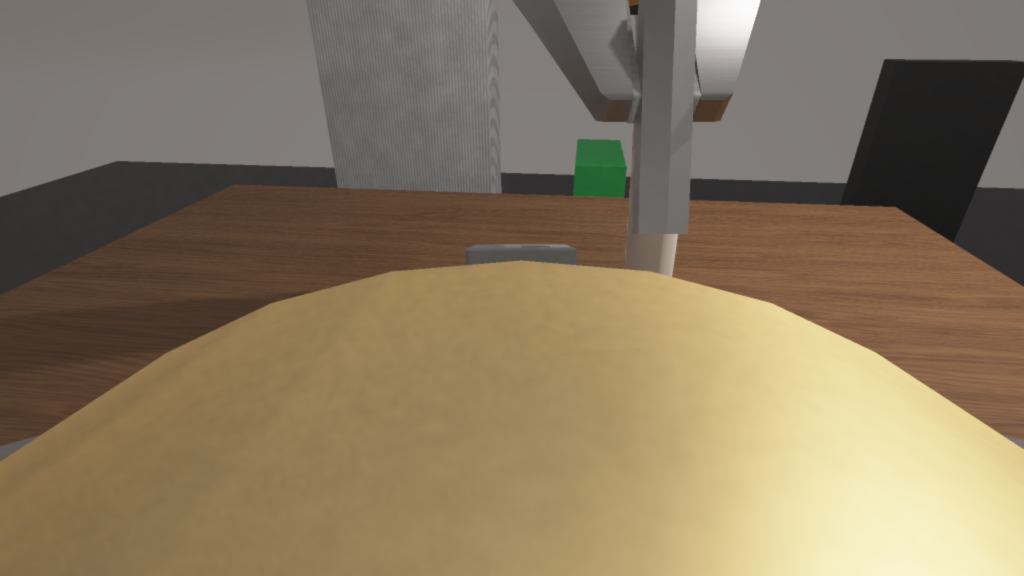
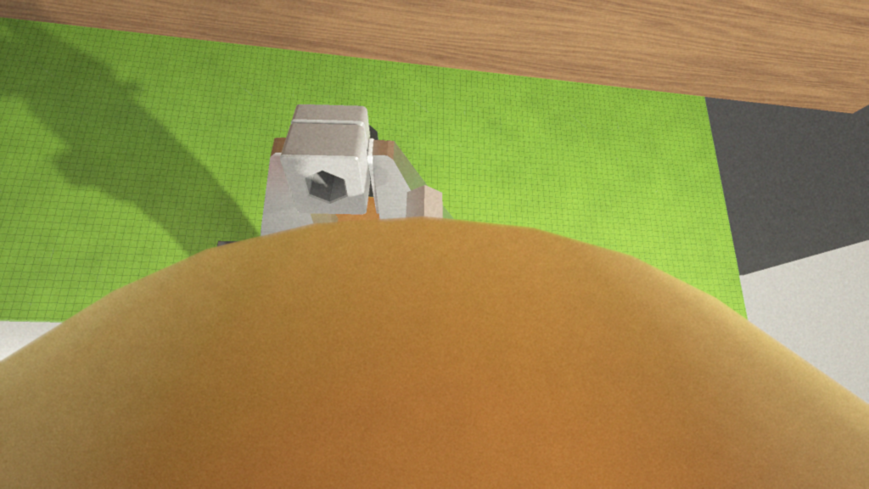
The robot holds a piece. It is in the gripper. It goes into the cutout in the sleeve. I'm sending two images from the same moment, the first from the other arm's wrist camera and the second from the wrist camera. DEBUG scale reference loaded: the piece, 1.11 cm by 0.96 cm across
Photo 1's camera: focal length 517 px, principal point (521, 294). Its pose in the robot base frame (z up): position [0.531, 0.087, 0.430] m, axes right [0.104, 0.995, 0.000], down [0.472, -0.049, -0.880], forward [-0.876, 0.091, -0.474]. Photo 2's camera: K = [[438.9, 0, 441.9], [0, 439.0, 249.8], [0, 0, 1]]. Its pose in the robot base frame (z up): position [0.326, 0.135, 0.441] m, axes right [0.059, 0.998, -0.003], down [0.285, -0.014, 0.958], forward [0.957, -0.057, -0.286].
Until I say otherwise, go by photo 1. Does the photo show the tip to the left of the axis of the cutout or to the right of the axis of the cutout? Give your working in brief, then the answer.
Tip at (659, 233), cutout at (521, 246)
Gap along the axis ≈ 2.5 mm
Pushed straight in, it lands at (658, 246)
Its miss has a component of 137.6 px right
Scale that way ≈ 5.06 px/mm
Offset = 137.6 / 5.06 = 27.2 mm
So: Right
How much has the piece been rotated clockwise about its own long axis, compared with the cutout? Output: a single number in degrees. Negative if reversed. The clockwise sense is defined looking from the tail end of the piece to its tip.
0
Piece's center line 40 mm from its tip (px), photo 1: (666, 19)
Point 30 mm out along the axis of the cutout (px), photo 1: (521, 90)
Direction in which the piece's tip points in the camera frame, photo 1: [0.00, 0.99, 0.13]
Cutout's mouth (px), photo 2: (325, 187)
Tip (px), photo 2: (424, 199)
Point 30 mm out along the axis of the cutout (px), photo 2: (306, 278)
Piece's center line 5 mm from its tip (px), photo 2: (424, 212)
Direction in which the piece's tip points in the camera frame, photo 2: [-0.01, -0.79, 0.61]
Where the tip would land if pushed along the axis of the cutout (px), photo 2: (424, 193)
